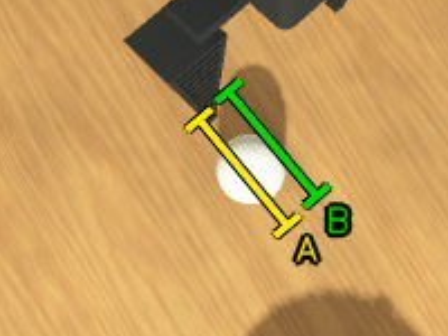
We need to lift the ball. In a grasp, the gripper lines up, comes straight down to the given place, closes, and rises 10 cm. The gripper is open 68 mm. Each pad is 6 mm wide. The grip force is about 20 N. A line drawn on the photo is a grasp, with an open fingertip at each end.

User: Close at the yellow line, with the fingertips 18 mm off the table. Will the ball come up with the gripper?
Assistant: Yes
